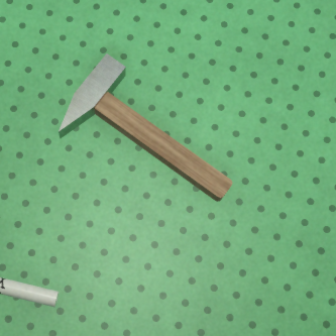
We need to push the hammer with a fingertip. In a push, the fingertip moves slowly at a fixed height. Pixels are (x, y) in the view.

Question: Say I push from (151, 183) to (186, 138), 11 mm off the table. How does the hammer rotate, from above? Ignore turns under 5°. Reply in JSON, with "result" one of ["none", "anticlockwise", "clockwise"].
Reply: {"result": "anticlockwise"}
